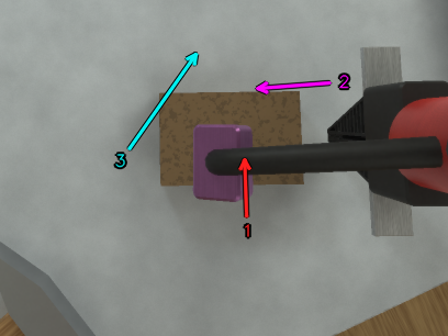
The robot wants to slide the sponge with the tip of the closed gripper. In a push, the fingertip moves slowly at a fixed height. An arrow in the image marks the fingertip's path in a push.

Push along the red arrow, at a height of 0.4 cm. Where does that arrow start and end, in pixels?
From (246, 216) to (244, 160)

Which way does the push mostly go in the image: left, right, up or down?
up

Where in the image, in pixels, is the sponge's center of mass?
(228, 137)

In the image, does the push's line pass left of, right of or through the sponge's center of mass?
Right of it

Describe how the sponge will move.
It slides, and turns counterclockwise by about 5° (seen from above).
